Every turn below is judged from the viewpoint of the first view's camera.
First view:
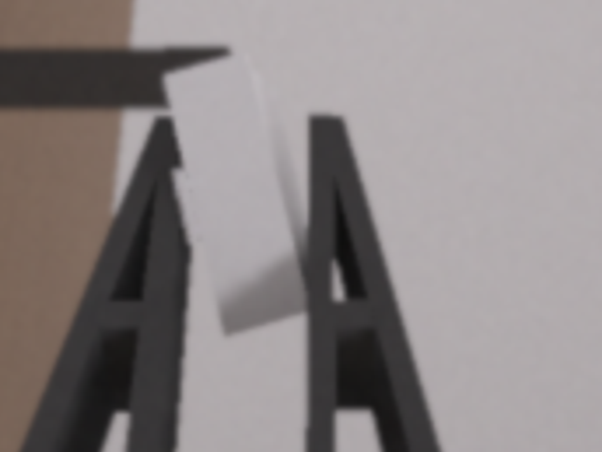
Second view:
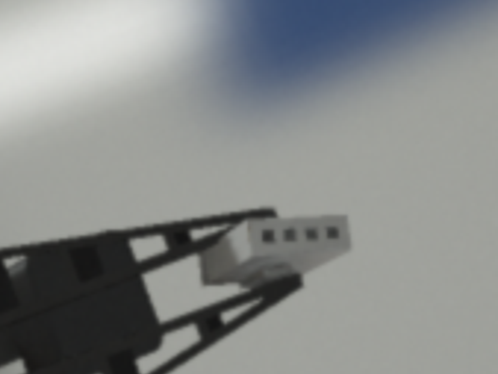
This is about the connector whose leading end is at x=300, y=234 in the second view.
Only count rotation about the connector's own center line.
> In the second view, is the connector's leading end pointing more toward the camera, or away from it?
toward

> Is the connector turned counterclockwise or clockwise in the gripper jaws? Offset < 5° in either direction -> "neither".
counterclockwise
